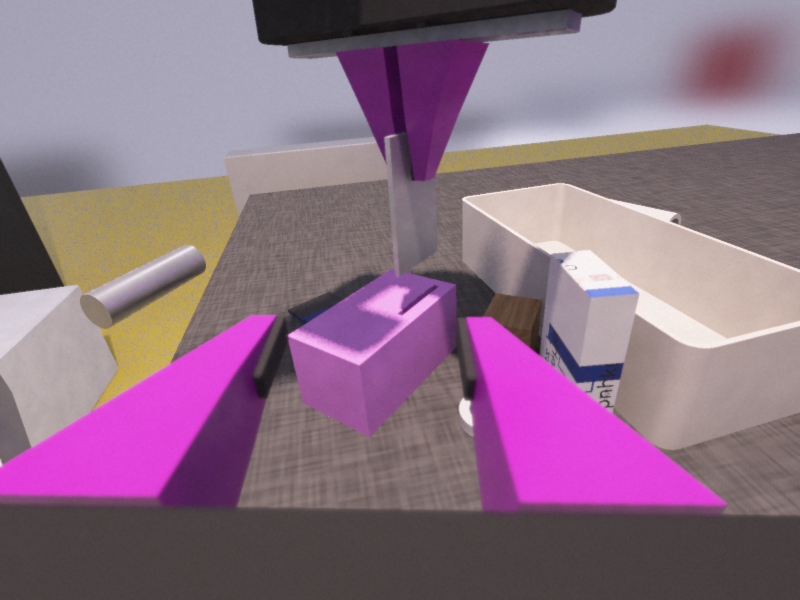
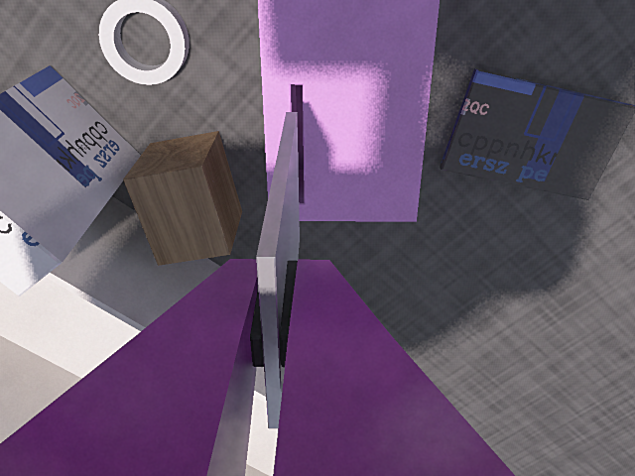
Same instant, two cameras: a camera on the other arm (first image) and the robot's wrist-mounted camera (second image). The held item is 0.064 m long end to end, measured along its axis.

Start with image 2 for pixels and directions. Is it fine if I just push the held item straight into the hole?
Yes. It's lined up and straight, so guide it straight in.
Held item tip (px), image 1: (417, 262)
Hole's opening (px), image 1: (419, 299)
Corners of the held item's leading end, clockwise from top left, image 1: (395, 275), (433, 250), (437, 251), (399, 277)
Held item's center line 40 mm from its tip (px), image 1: (413, 185)
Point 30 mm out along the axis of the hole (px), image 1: (416, 247)
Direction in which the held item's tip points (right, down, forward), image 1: [0.07, 0.87, 0.48]
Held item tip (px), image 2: (293, 179)
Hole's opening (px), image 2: (297, 147)
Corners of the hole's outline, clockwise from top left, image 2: (290, 84), (302, 84), (304, 203), (293, 203)
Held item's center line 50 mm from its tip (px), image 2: (278, 297)
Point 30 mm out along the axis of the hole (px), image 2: (291, 193)
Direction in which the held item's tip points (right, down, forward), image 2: [0.02, -0.52, 0.86]
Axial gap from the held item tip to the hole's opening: 21.3 mm
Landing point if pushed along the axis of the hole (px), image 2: (297, 148)
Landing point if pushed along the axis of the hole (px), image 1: (419, 299)
